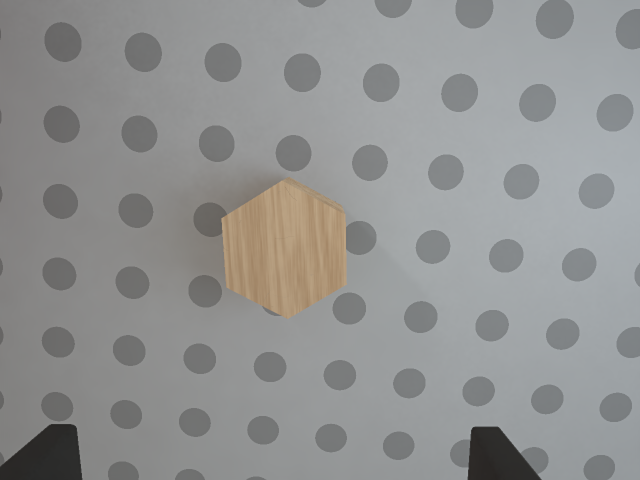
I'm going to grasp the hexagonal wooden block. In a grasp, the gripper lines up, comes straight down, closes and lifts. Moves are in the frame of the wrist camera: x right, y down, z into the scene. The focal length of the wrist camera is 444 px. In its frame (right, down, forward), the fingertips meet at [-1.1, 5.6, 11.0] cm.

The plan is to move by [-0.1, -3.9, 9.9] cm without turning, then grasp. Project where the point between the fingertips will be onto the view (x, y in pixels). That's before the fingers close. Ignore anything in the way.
[292, 276]

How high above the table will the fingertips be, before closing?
2.7 cm

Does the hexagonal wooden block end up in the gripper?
Yes
